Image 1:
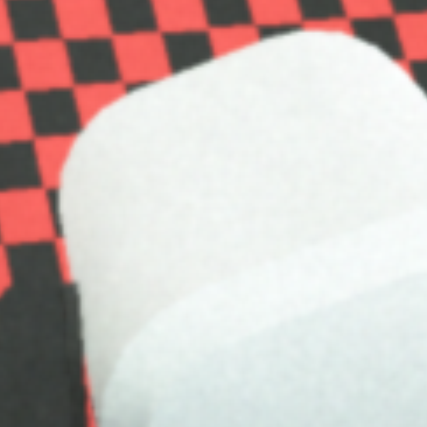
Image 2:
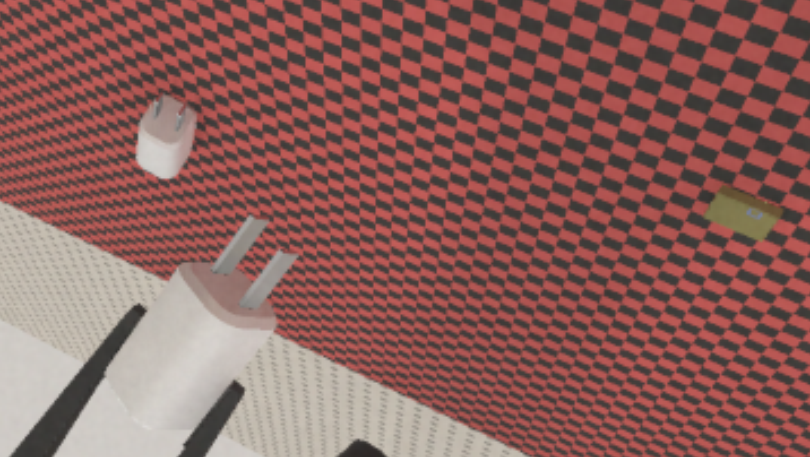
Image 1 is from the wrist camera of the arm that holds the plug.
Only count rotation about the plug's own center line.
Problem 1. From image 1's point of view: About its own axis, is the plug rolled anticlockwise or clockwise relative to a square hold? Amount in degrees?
28° anticlockwise
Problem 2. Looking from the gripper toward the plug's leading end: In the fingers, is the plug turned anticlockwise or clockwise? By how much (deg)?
28° anticlockwise
